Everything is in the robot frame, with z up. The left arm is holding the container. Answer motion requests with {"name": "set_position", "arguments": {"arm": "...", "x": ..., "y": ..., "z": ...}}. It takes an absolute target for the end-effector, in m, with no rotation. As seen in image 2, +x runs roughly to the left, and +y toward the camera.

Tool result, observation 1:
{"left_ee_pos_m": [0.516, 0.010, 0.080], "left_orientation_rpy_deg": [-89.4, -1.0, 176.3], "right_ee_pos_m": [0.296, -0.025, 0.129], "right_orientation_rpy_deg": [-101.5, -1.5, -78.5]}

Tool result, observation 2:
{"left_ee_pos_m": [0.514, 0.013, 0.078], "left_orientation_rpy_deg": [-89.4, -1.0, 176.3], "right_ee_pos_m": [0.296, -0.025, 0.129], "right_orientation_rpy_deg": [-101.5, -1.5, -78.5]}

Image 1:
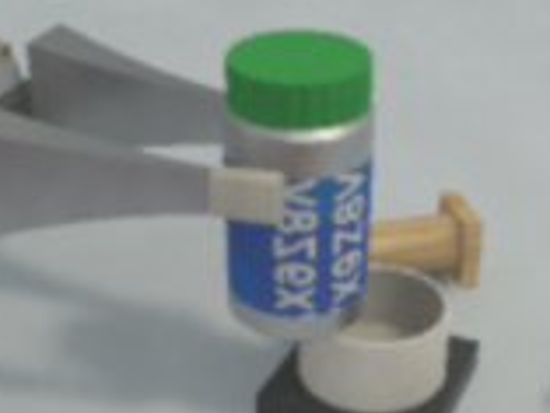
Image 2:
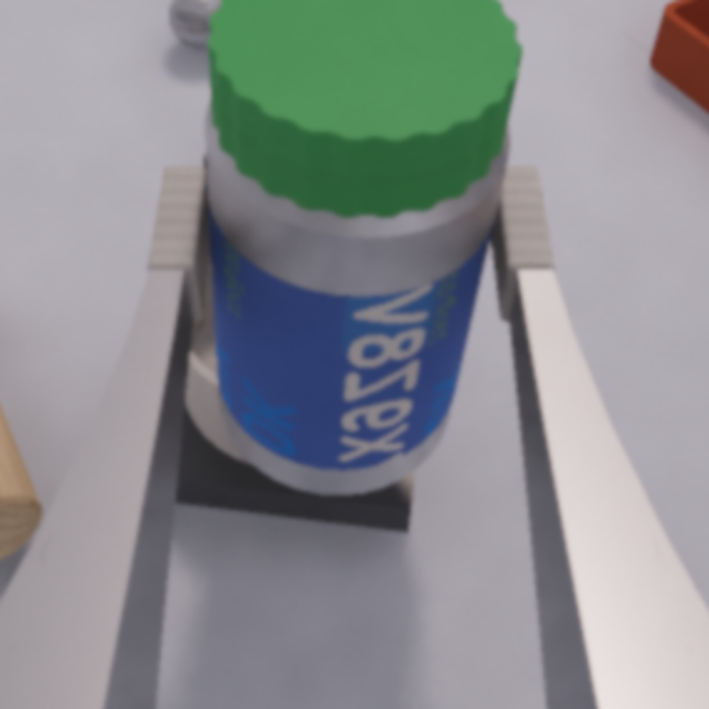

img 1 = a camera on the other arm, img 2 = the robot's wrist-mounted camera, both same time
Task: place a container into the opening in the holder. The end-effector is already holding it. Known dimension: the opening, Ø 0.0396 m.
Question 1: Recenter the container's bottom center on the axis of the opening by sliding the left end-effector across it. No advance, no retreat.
{"name": "set_position", "arguments": {"arm": "left", "x": 0.521, "y": -0.008, "z": 0.078}}
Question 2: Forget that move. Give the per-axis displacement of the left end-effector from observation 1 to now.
[-0.002, 0.003, -0.002]
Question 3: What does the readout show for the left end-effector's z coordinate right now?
0.078 m
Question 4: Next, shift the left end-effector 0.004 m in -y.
{"name": "set_position", "arguments": {"arm": "left", "x": 0.514, "y": 0.009, "z": 0.078}}
